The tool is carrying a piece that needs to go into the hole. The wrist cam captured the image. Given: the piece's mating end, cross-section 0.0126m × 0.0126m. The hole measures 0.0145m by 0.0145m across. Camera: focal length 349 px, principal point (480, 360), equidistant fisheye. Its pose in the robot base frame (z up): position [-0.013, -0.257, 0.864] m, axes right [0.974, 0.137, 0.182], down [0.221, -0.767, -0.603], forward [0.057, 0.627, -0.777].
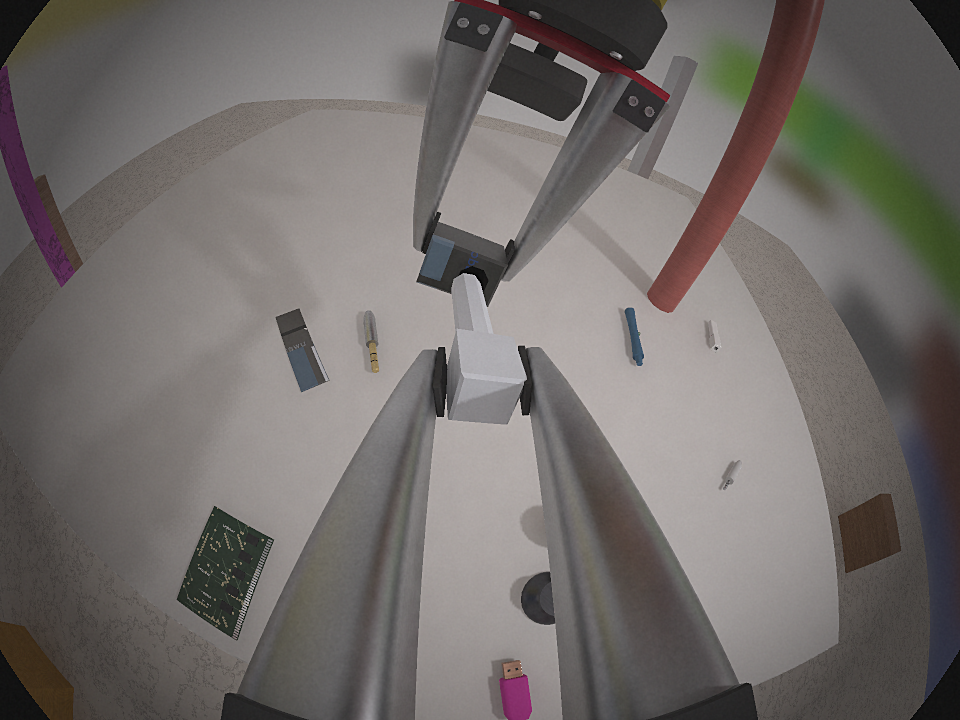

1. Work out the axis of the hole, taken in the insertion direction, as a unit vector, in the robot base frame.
[-0.09, 0.96, -0.27]
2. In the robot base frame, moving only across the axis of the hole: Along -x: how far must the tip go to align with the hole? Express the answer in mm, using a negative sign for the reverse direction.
-3.1
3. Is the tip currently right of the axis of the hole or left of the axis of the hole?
left
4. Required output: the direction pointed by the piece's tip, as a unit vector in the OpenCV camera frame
[-0.11, -0.62, 0.77]
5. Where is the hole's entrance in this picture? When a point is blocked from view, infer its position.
(472, 281)
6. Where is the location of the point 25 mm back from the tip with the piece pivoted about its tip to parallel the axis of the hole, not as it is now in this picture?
(464, 311)
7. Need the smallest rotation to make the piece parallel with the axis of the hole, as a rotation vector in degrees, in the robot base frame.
[-1, -2, -6]
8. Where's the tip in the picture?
(465, 285)
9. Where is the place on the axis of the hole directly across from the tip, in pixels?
(472, 288)
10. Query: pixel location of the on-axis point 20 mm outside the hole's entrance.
(471, 299)
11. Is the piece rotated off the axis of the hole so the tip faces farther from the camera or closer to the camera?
closer
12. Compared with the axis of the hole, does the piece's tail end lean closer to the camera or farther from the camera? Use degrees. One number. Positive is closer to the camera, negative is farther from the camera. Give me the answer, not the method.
-2
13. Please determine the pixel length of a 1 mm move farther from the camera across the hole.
1.9
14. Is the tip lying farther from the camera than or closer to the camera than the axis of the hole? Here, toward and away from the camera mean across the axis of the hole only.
closer
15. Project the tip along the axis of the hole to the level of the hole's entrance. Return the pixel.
(466, 278)
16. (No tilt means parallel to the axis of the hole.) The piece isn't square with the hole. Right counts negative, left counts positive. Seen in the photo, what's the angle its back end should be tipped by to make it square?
6°
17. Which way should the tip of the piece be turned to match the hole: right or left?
Right
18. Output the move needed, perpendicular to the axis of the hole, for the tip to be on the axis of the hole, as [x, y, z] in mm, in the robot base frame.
[3.1, 0.1, -0.8]
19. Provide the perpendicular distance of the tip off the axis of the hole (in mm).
3.2
